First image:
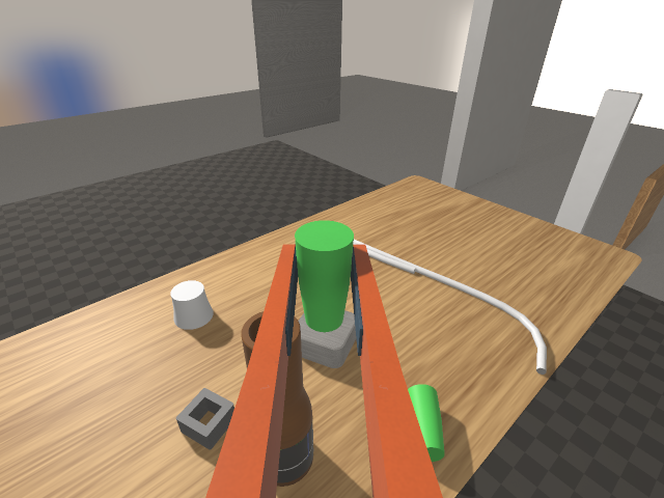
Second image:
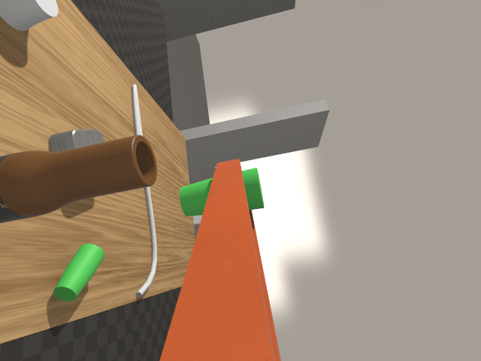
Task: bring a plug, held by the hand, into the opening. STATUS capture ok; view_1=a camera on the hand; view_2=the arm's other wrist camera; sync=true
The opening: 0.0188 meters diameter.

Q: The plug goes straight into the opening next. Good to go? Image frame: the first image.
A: No. Move the plug 21.7 mm left and 9.5 mm away from the camera. Then push it straight in.
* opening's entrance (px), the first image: (270, 329)
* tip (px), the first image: (324, 318)
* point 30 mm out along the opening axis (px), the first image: (264, 272)
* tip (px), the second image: (184, 201)
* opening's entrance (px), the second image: (146, 160)
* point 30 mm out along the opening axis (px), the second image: (206, 148)
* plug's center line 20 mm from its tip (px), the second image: (224, 194)
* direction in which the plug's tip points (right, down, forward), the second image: [-0.98, 0.18, 0.12]
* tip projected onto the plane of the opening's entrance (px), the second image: (159, 206)
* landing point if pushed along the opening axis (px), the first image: (324, 342)

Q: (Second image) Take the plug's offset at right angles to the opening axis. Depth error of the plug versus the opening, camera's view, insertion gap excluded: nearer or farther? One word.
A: farther

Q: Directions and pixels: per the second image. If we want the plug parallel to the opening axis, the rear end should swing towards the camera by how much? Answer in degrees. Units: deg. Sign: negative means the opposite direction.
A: 0
